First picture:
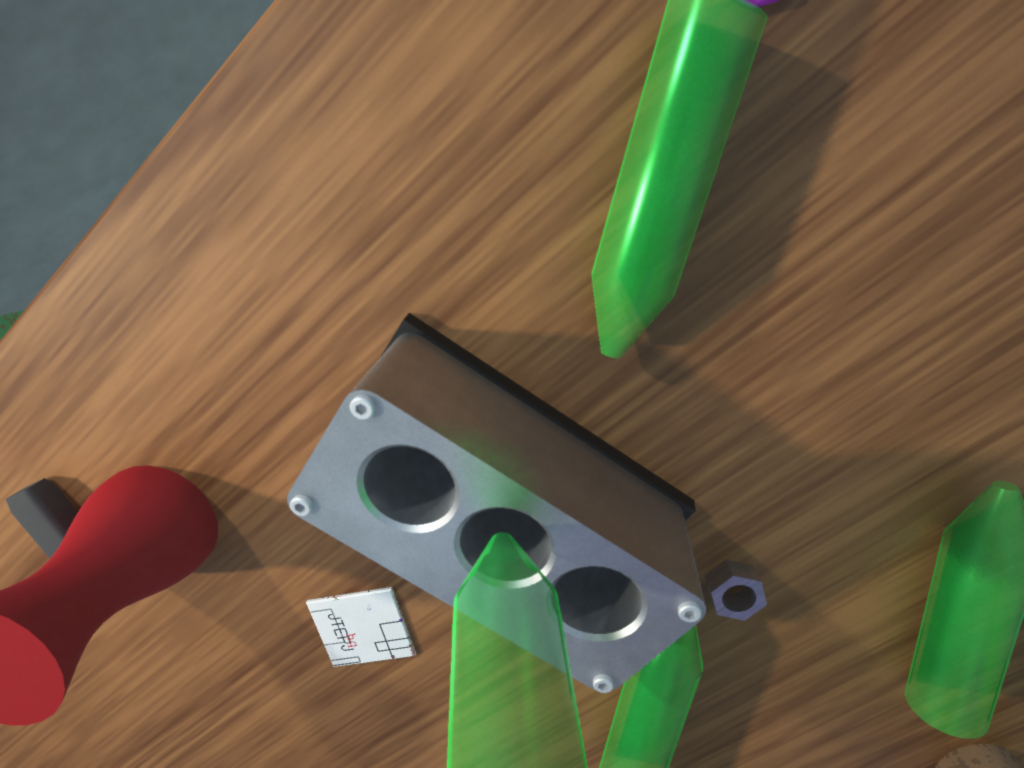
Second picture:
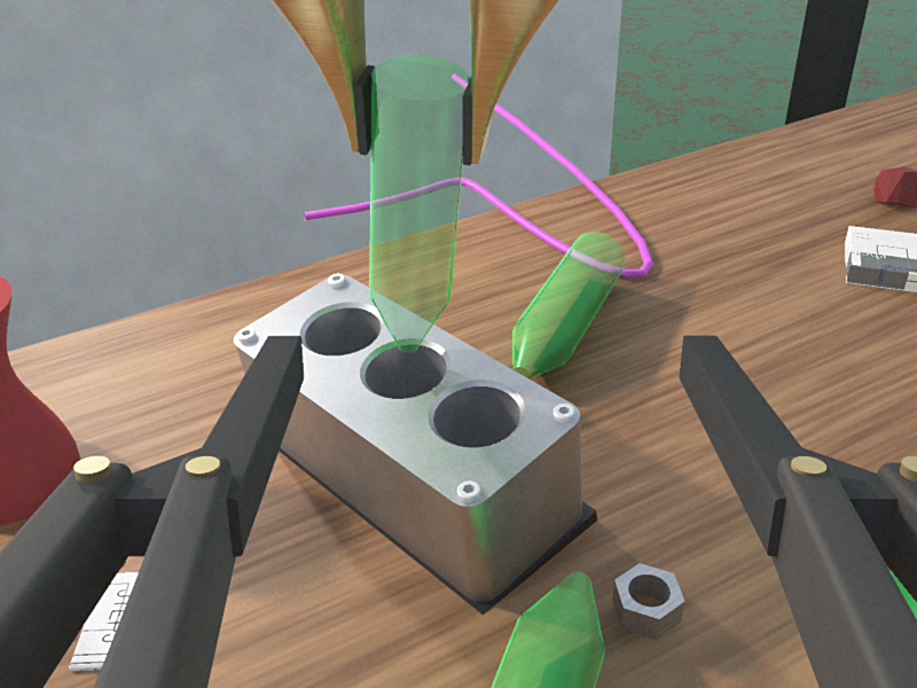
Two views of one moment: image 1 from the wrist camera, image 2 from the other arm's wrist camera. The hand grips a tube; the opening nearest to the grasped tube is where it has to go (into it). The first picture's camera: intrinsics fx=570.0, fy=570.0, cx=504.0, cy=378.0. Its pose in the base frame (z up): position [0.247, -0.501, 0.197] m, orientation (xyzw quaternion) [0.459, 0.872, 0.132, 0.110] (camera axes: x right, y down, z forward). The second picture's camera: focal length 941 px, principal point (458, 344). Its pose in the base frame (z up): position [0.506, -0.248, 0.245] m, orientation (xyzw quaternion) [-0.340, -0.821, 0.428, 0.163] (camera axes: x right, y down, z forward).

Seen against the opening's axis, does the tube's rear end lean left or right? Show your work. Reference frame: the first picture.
Tip at (502, 541)
50 mm back along its center line: (512, 700)
If it were straight, that would be at (471, 696)
The difference has a component of 41.4 px right
At about 4.66 px/mm, that's 41.4 / 4.66 = 8.9 mm
Its rear end leans asin(8.9 / 50) = 10° that way, so its tip points left
So: right

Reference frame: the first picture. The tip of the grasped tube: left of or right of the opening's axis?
left

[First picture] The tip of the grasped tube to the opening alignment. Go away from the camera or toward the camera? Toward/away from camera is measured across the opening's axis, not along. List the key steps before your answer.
The first picture: tip at (502, 541), opening at (504, 549)
The second picture: tip at (407, 346), opening at (405, 367)
Let g be the gap along the axis, d the offset away from the first picture's camera, and s the offset to the right in the first picture
s ≈ -1.1 mm
In the first picture it looks -2.0 mm out along the axis: 0.67 g + 0.75 d = -2.0
In the second picture it looks 7.1 mm out along the axis: 0.76 g - 0.56 d - 0.32 s = 7.1
Solving: g = 4.2 mm, d = -6.4 mm
So: away
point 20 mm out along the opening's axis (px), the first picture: (494, 598)
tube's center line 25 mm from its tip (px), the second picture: (410, 290)
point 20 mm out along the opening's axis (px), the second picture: (396, 322)
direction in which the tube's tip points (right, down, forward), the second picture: [-0.07, 0.74, 0.67]
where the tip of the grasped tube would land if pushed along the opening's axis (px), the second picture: (409, 355)
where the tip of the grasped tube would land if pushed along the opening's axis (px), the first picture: (503, 532)

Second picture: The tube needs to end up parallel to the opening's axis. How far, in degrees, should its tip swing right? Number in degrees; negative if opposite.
9

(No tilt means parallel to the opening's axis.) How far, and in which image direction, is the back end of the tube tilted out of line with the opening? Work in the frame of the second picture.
9° to the right
